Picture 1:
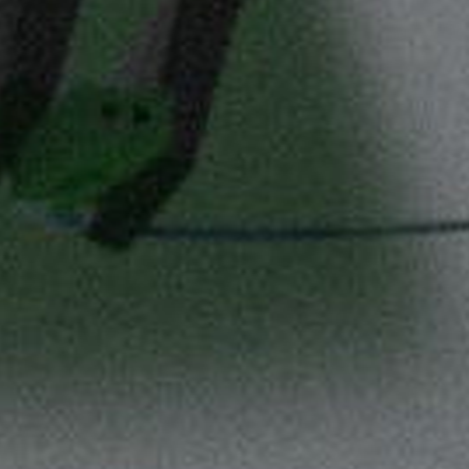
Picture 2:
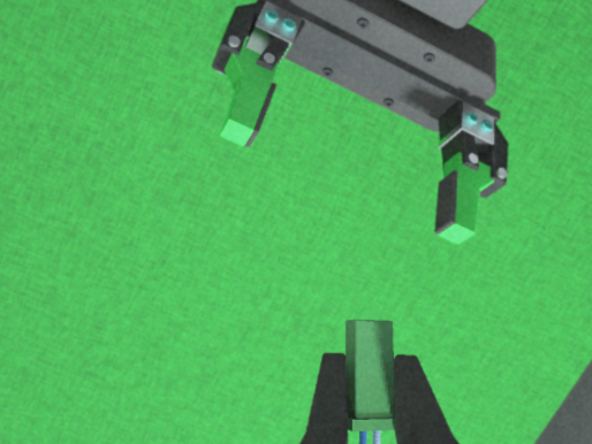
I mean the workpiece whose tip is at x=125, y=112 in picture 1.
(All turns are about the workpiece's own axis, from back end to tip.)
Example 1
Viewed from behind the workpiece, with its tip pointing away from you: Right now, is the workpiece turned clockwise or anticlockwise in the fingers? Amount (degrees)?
Clockwise, 23 degrees
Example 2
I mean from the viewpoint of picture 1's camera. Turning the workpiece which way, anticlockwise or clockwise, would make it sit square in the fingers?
Clockwise
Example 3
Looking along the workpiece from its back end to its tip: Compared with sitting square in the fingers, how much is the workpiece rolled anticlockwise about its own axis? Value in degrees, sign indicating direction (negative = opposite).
-23
